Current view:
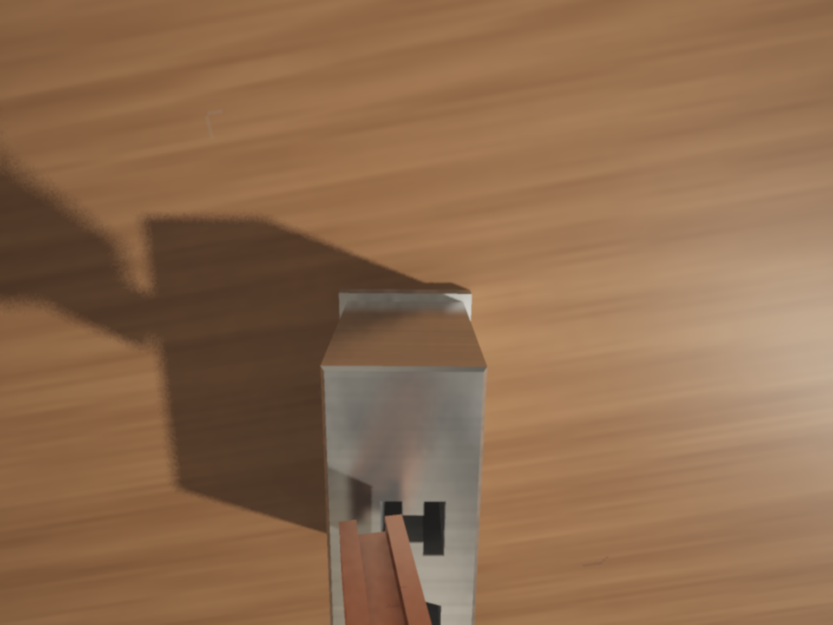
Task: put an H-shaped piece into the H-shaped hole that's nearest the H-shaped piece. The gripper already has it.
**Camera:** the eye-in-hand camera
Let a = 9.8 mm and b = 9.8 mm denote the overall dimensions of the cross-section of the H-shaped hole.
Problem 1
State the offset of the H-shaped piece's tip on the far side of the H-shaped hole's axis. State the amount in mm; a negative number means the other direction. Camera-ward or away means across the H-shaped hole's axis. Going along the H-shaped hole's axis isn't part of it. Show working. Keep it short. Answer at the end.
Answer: Leading end at (371, 544), H-shaped hole at (412, 529)
Gap along the axis ≈ 5.1 mm
Pushed straight in, it lands at (373, 522)
Its miss has a component of 6.1 px to the near side
Scale that way ≈ 5.52 px/mm
Offset = 6.1 / 5.52 = 1.1 mm
Final answer: -1.1

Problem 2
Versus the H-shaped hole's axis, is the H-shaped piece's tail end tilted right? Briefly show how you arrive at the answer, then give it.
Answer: Leading end at (371, 544)
10 mm back along its center line: (379, 593)
If it were straight, that would be at (366, 597)
The difference has a component of 13.0 px right
At about 7.8 px/mm, that's 13.0 / 7.8 = 1.7 mm
Its tail end leans asin(1.7 / 10) = 10° that way, so its leading end points left
Final answer: Yes

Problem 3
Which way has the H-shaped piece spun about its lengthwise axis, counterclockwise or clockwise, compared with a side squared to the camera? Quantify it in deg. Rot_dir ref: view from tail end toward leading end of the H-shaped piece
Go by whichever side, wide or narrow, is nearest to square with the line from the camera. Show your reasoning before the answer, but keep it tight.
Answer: Across its leading end, its midline runs from (340, 548) to (401, 540)
Square to the camera, that would run from (340, 551) to (401, 537)
So it's rolled about 7° clockwise
Final answer: 7° clockwise

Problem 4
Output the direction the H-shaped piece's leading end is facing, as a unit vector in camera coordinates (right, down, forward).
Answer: [-0.18, -0.23, 0.96]

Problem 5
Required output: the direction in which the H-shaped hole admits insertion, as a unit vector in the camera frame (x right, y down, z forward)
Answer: [-0.01, -0.27, 0.96]

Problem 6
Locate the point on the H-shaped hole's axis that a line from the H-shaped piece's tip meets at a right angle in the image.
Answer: (413, 551)

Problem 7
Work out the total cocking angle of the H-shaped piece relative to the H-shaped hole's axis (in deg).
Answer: 10
